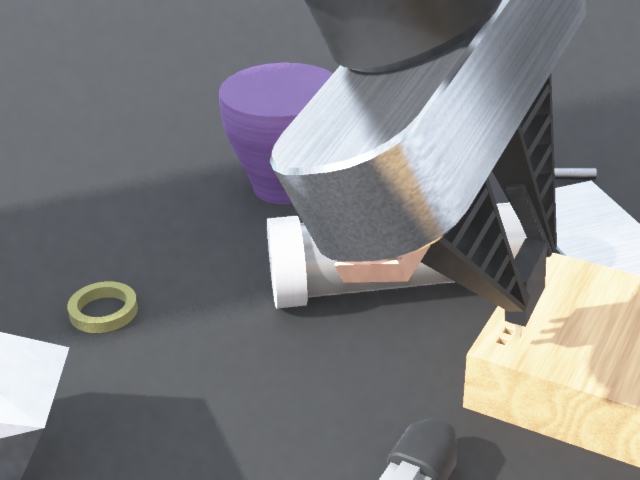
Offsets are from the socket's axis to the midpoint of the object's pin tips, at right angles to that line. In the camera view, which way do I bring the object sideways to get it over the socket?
To the left
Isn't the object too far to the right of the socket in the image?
Yes
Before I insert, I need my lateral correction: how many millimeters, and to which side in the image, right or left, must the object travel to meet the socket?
4 mm, left
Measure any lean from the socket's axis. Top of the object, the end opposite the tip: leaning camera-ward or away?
Camera-ward
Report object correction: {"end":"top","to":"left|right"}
{"end":"top","to":"right"}
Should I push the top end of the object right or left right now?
Right
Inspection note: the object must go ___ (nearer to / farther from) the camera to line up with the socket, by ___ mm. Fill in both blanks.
Farther from, 2 mm
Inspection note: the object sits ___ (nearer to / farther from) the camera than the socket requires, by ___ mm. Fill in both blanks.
Nearer to, 2 mm
